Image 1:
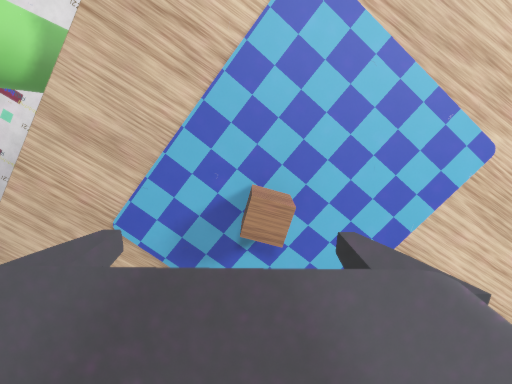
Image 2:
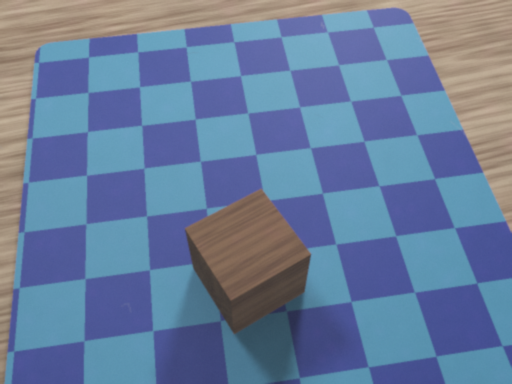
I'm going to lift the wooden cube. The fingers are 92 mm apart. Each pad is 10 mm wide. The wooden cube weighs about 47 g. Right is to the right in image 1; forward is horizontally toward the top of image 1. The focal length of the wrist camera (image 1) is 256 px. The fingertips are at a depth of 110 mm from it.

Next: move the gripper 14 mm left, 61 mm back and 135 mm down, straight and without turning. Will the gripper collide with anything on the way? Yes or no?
Yes

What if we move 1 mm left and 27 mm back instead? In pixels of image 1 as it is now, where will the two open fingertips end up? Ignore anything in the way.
(129, 292) and (330, 294)

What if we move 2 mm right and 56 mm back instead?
(143, 344) and (331, 345)
